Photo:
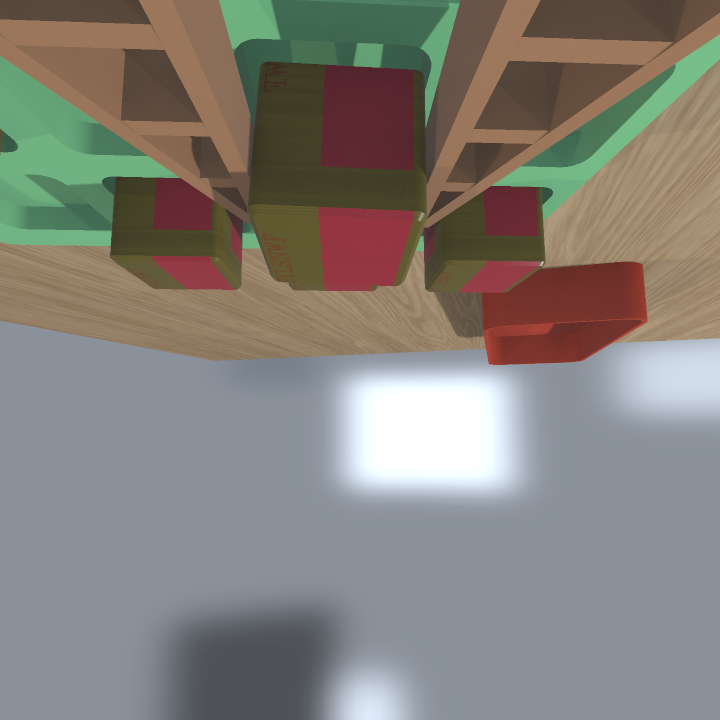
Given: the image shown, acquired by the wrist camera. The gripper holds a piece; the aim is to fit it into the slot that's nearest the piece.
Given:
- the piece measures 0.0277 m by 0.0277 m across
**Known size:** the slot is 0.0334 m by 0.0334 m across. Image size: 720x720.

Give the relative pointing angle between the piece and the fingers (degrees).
84
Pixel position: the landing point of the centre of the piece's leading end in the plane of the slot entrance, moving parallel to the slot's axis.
x=342, y=110
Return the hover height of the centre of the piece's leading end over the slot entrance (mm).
2.9
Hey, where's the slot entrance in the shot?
x=333, y=112
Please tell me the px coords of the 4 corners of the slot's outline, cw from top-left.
x=227, y=37, x=437, y=46, x=404, y=163, x=262, y=159
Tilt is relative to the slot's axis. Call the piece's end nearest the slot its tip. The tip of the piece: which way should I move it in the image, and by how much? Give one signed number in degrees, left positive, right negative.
2°
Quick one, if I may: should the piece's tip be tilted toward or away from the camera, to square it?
Toward
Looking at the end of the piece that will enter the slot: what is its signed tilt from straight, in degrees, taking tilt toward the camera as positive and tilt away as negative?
-6°
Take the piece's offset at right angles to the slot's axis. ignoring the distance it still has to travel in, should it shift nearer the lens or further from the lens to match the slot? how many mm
further from the lens, 0.8 mm
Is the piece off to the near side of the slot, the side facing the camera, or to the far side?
near
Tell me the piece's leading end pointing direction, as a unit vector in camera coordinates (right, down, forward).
[0.02, -0.97, 0.23]
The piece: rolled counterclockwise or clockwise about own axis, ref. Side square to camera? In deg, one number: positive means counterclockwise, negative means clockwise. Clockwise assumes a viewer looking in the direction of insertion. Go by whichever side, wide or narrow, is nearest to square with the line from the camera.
1
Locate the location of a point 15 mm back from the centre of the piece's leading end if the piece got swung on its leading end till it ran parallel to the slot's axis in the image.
x=342, y=197
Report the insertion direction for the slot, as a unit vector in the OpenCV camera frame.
[-0.01, -0.99, 0.12]
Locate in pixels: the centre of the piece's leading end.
x=342, y=124
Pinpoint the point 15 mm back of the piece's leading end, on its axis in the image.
x=339, y=192
